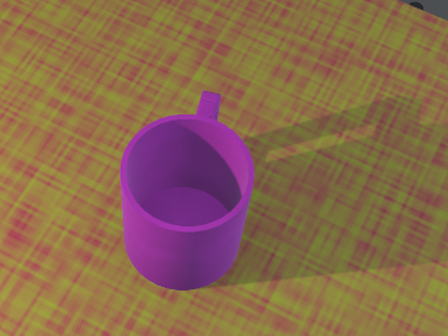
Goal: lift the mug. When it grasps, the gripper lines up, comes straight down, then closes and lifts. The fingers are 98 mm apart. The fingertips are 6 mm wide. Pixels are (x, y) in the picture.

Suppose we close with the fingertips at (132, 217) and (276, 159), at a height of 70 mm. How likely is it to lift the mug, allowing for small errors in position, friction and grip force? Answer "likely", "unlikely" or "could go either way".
could go either way
